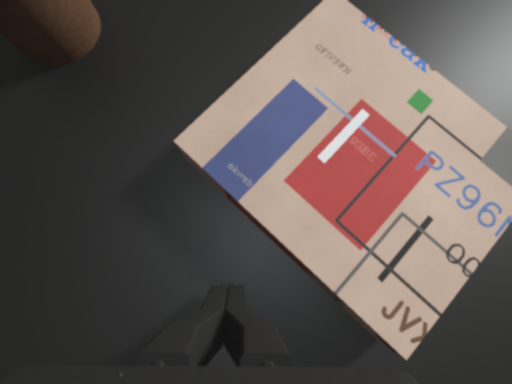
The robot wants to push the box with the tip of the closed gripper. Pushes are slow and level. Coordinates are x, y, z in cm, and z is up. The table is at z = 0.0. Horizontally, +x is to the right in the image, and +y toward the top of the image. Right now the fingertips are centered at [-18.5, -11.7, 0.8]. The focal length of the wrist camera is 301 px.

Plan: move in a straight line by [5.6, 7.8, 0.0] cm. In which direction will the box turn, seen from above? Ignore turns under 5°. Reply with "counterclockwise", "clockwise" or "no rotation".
clockwise
